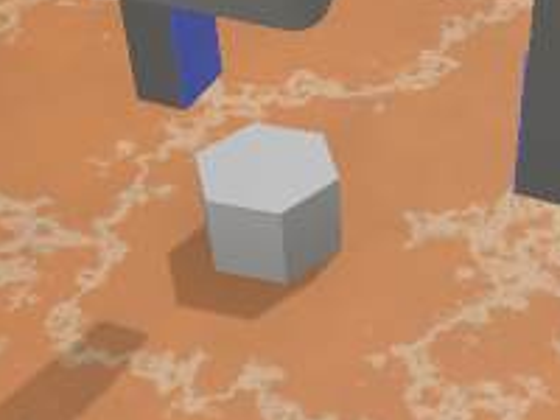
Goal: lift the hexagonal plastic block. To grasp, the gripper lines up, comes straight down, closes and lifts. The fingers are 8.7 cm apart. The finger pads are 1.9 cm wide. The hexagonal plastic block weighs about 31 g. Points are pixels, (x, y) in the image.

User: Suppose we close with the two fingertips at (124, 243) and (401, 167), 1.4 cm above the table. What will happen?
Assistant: It's held firmly, and lifts cleanly.
